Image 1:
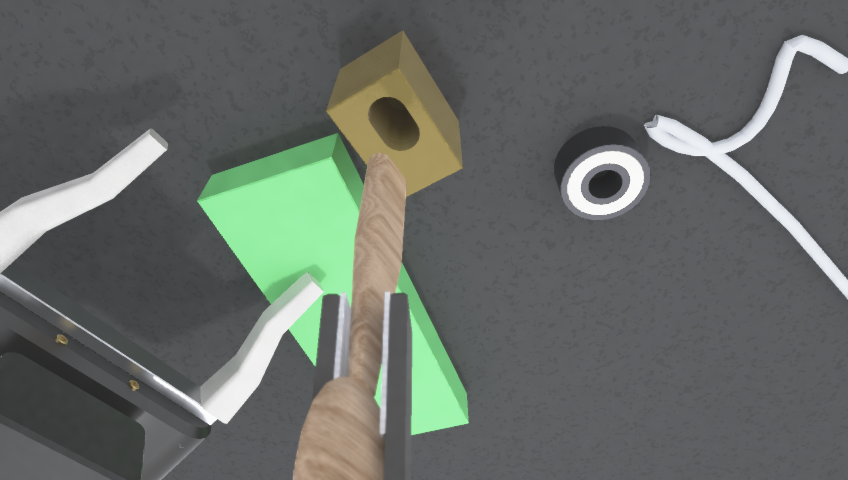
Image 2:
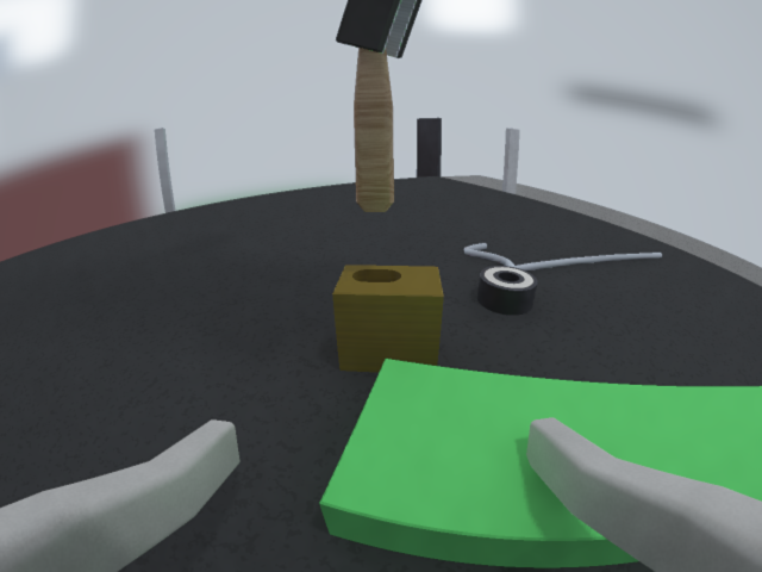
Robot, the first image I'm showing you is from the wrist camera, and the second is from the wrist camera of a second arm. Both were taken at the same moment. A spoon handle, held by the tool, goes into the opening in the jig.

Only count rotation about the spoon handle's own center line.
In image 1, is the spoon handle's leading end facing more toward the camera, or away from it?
away

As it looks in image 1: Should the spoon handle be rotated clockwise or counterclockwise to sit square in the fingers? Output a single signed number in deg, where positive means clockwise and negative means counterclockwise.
+29.4
